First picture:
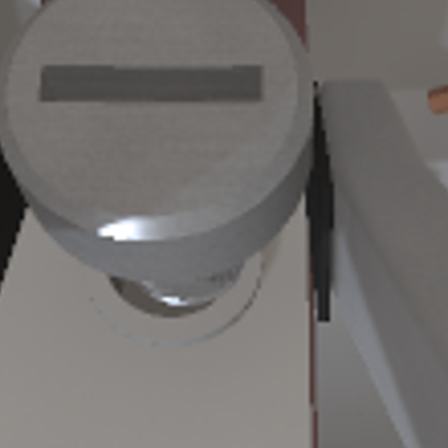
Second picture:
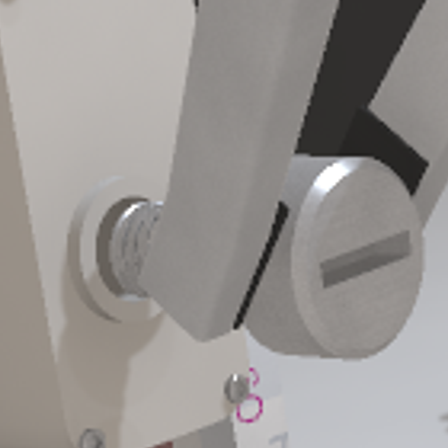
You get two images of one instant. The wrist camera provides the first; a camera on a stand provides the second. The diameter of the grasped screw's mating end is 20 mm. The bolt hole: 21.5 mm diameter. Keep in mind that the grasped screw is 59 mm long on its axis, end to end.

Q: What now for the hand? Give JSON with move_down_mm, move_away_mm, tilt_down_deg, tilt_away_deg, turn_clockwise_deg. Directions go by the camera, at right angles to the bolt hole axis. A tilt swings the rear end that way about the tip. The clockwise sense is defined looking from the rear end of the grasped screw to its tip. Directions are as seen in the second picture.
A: {"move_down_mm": 0.0, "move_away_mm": 2.9, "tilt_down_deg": -1, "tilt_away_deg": -2, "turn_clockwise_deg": 0}

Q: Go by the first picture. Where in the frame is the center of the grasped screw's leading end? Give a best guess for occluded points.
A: (186, 251)

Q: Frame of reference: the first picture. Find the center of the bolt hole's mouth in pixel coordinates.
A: (170, 257)

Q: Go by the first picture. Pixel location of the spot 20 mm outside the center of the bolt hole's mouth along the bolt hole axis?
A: (163, 217)

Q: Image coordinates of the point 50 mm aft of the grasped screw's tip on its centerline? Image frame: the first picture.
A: (157, 118)

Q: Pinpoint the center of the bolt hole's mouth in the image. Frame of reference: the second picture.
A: (134, 249)

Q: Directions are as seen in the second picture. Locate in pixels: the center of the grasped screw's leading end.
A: (142, 249)

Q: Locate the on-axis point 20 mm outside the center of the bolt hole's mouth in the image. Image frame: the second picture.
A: (203, 250)

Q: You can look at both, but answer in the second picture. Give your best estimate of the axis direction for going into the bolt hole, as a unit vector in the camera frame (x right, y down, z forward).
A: [-0.71, -0.07, 0.70]

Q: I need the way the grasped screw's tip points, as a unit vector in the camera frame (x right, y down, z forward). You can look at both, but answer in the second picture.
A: [-0.73, -0.08, 0.68]

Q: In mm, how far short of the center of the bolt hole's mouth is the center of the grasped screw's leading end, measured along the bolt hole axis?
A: 5 mm

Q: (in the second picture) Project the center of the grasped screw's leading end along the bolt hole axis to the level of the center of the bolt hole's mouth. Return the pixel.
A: (123, 249)

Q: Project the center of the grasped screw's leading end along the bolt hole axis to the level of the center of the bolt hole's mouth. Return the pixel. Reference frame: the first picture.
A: (187, 261)
